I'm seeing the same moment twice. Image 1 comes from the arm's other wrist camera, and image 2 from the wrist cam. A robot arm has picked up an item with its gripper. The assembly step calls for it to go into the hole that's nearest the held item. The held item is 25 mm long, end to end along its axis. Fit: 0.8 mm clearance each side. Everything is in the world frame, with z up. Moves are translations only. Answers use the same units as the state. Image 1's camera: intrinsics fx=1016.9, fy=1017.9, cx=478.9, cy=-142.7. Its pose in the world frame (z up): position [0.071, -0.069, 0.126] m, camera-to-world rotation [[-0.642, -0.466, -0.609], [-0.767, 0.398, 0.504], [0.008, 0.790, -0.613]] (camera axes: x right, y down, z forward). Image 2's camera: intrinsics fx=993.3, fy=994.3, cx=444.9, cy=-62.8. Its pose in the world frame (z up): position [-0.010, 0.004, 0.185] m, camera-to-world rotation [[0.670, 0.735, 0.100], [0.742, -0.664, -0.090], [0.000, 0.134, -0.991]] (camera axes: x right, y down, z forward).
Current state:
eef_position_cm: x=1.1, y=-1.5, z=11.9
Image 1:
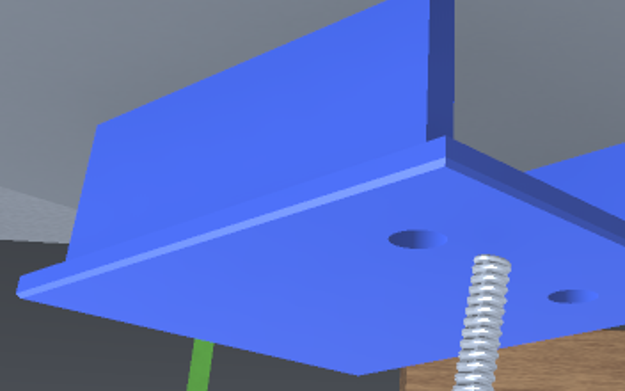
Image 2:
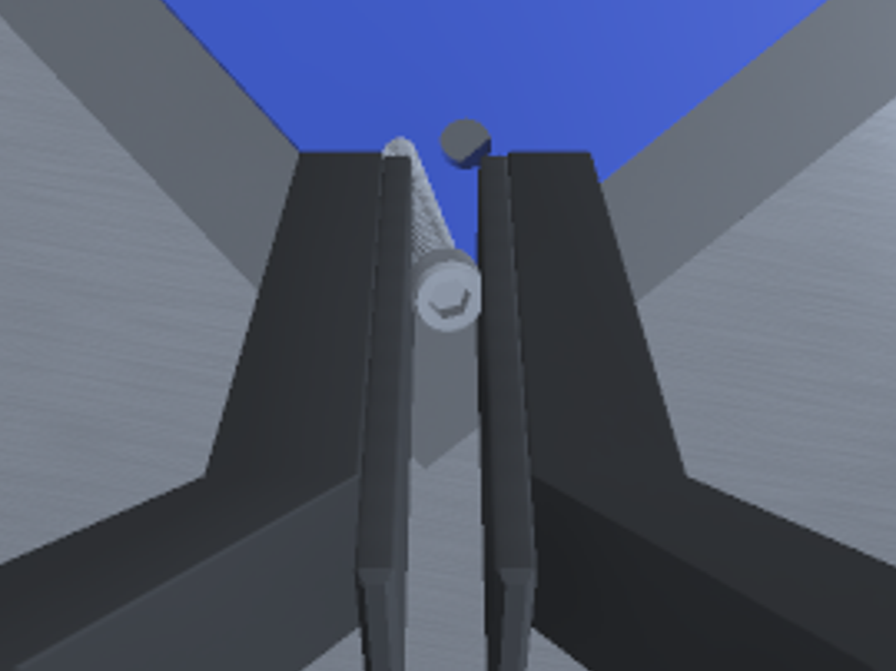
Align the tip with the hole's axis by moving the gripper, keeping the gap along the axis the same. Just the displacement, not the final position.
x=0.4, y=0.4, z=0.0
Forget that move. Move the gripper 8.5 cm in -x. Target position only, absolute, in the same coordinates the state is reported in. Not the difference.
x=-7.4, y=-1.5, z=11.9
